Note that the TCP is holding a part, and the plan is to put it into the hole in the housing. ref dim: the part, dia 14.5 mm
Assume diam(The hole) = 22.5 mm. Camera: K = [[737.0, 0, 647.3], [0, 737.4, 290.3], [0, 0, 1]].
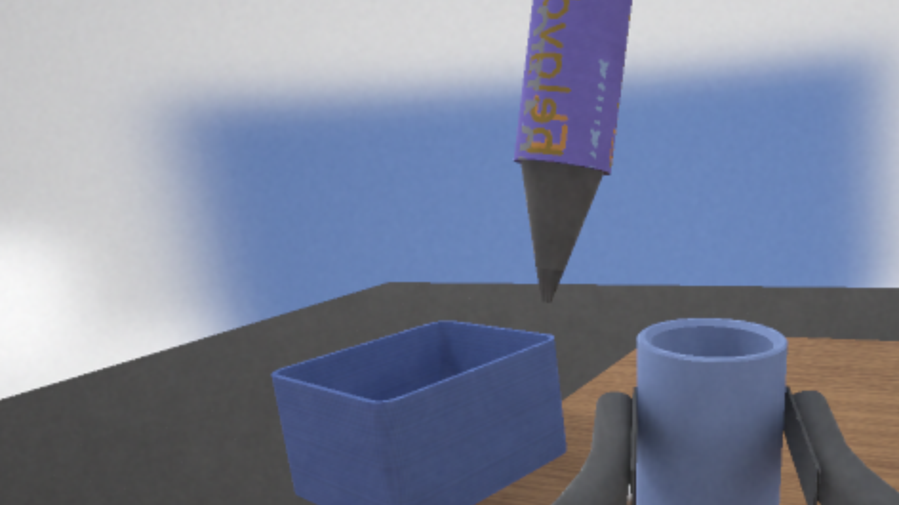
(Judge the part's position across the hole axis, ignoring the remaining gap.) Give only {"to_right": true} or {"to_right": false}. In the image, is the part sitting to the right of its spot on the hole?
{"to_right": false}
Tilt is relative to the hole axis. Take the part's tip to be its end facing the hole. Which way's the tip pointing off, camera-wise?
Toward the camera.
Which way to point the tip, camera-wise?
Away from the camera.
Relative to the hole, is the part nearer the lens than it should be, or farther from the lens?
Nearer
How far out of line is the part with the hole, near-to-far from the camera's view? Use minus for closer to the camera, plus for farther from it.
-21.6 mm
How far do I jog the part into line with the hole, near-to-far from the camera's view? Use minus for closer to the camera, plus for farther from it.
+21.6 mm
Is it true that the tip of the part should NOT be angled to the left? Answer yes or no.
yes
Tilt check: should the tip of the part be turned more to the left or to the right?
right
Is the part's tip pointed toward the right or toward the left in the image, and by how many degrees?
Toward the left, 7°
